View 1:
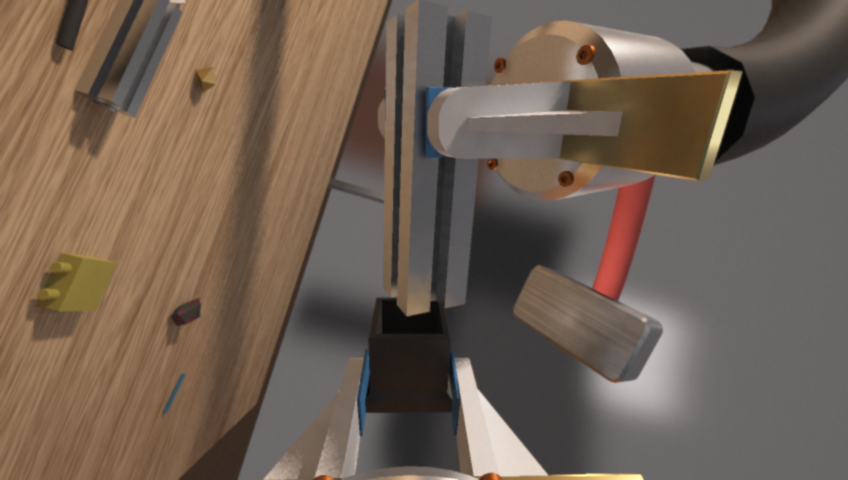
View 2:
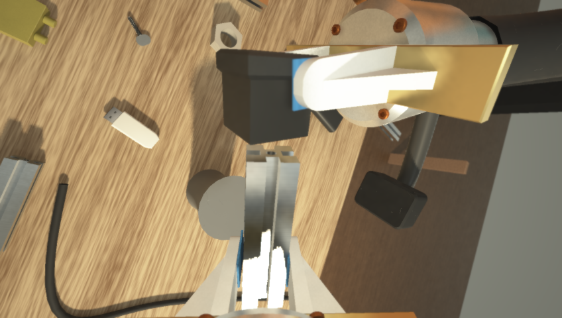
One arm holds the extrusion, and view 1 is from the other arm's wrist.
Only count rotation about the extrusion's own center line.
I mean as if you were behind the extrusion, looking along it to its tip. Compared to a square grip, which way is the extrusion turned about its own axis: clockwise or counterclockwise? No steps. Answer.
clockwise
